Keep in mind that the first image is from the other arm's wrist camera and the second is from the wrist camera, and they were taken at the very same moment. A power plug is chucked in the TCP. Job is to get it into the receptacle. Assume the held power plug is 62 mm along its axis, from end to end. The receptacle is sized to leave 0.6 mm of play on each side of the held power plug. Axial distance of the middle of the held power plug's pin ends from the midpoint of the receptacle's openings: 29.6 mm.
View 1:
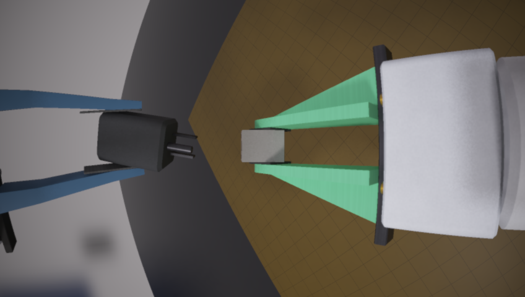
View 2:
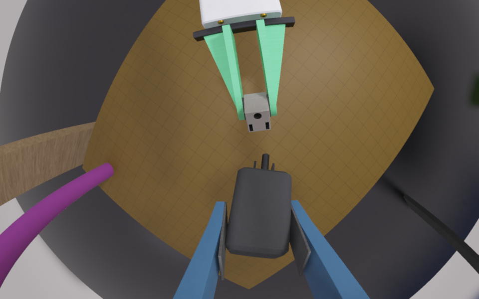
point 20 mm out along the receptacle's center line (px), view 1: (207, 146)
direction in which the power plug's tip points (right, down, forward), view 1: [0.98, 0.16, 0.10]
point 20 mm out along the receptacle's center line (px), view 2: (260, 141)
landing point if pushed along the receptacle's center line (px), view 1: (241, 148)
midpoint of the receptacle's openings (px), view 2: (258, 121)
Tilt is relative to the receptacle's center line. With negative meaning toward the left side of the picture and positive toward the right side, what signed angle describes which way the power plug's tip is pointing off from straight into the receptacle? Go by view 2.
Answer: +9.5°
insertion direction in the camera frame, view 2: [-0.01, -0.78, 0.63]
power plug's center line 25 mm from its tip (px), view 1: (157, 142)
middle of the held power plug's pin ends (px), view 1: (194, 148)
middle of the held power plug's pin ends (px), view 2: (264, 160)
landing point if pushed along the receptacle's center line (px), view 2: (261, 129)
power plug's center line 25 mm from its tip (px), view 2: (261, 193)
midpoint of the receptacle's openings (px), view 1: (241, 146)
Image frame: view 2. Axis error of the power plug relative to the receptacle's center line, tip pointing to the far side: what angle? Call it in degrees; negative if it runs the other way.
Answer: 0.0
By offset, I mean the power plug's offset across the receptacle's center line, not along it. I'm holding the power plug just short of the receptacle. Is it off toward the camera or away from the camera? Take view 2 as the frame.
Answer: It's off away from the camera.
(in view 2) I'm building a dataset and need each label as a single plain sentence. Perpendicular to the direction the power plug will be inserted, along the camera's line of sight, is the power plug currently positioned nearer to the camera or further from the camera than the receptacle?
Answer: It is positioned further from the camera.
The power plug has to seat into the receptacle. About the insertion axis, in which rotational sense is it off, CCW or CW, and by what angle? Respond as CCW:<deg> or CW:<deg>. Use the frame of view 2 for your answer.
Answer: CW:10.2
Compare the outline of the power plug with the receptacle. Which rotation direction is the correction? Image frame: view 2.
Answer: Counterclockwise
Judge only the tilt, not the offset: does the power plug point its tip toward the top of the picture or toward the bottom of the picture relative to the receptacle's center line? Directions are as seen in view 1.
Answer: down
